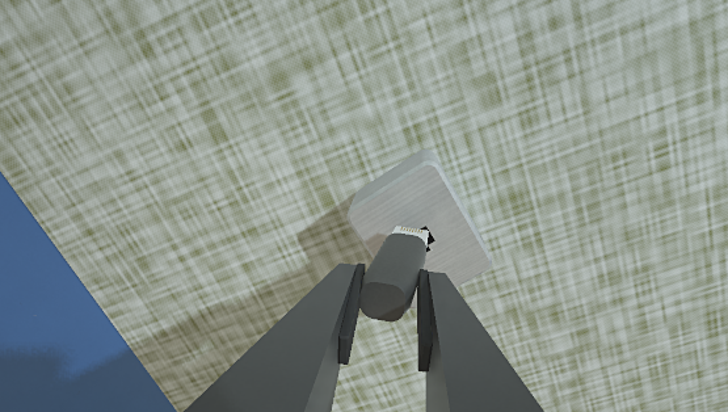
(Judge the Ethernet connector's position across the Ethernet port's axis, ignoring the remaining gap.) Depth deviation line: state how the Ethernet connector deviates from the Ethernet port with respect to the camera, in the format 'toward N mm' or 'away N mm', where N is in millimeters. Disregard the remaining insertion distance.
toward 5 mm
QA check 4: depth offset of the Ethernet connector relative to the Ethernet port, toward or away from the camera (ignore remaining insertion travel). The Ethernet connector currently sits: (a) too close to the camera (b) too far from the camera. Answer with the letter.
a
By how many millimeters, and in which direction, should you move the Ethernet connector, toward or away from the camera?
5 mm away from the camera
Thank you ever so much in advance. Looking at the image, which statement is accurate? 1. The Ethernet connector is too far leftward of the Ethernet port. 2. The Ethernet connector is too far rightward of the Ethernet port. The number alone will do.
1
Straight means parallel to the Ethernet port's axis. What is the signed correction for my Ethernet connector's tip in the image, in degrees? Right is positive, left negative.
-10°
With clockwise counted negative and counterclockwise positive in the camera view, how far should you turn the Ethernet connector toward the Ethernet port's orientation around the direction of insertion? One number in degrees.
+38°
